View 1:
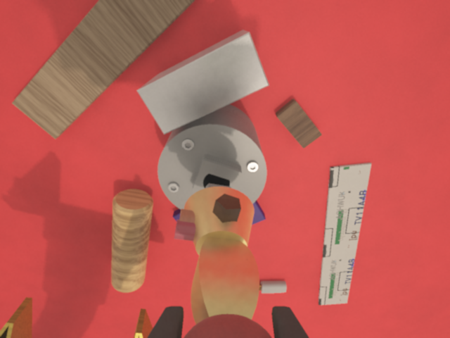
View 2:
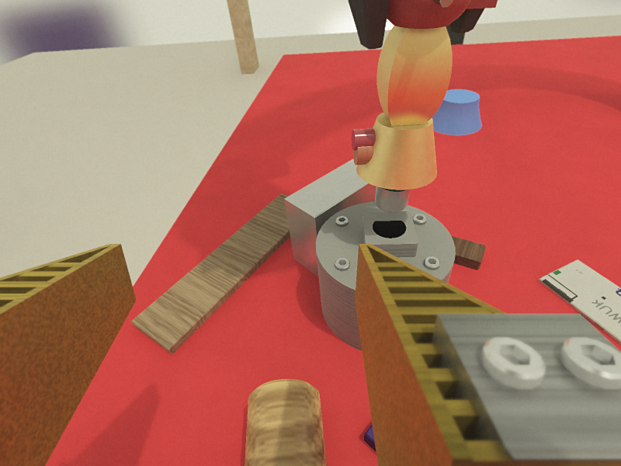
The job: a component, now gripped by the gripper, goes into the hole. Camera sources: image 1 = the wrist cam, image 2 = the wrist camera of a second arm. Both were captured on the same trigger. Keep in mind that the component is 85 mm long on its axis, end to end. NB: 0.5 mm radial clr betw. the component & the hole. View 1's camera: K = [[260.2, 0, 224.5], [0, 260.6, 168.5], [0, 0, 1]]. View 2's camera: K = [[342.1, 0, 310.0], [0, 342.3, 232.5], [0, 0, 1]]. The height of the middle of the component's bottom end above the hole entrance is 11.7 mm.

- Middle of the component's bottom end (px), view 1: (218, 191)
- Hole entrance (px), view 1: (216, 183)
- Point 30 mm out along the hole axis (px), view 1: (214, 217)
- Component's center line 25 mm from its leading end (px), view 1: (220, 224)
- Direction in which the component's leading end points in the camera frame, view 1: [-0.06, -0.50, 0.86]
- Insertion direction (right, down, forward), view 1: [0.00, -0.49, 0.87]
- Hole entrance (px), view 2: (389, 227)
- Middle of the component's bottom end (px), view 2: (390, 203)
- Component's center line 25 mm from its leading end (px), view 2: (399, 152)
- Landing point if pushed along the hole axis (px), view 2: (388, 223)
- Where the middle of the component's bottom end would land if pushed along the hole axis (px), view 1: (218, 179)

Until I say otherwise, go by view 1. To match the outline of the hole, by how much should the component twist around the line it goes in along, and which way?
Clockwise, 8°.

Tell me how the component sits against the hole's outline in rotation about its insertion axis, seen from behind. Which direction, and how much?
Counterclockwise, 8 degrees

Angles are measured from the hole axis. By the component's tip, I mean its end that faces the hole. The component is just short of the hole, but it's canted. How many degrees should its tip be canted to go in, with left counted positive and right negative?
-3°

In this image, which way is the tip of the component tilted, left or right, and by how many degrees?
Left, 3 degrees

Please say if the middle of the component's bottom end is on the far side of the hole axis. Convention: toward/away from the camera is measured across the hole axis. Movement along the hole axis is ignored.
No

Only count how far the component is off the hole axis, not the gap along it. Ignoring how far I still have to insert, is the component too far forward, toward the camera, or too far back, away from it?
It's too far forward.
